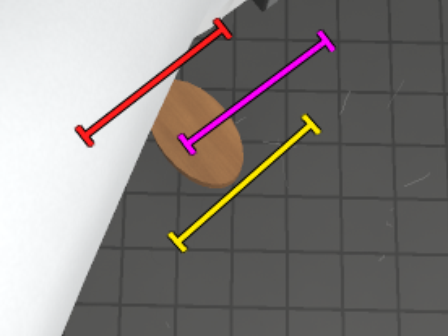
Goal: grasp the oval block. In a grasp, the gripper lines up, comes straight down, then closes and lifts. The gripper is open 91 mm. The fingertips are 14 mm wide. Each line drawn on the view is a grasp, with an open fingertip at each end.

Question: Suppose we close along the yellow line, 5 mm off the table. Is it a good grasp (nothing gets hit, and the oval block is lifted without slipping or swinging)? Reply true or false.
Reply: false
